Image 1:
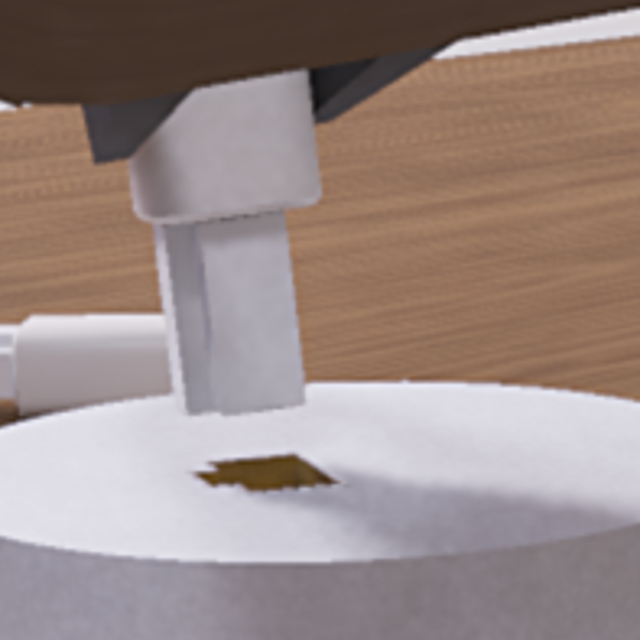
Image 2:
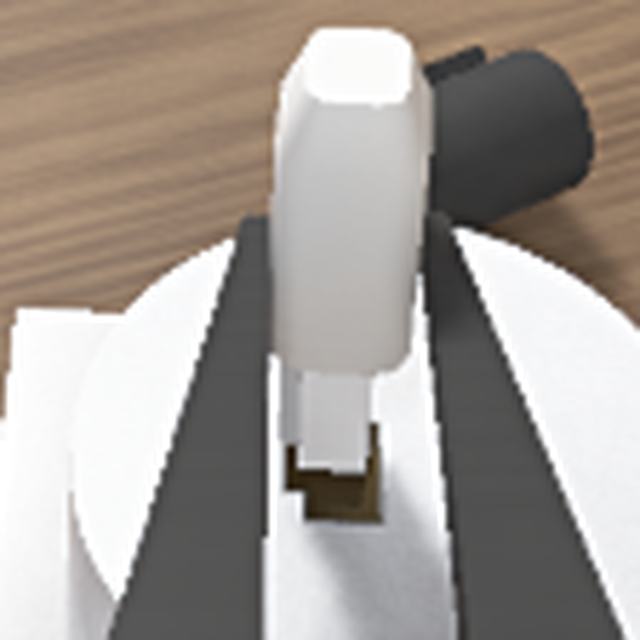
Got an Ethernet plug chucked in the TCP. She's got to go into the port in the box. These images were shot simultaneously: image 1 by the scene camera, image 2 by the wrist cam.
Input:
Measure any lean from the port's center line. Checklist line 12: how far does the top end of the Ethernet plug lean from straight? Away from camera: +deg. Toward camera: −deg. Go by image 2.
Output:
4°

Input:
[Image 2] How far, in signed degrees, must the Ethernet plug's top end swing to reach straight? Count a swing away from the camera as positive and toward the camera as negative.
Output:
-4°

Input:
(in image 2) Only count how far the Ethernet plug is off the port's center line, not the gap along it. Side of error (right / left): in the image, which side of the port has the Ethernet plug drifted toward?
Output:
Left

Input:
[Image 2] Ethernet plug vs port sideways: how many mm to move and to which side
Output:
1.5 mm, right

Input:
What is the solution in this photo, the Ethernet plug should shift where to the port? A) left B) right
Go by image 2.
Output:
B

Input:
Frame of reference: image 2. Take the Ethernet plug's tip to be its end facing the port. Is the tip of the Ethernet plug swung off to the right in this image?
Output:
Yes.

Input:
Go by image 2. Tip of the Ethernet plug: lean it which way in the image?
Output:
Left

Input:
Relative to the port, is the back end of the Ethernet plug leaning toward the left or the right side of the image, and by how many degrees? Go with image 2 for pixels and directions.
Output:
Toward the left side, 4 degrees
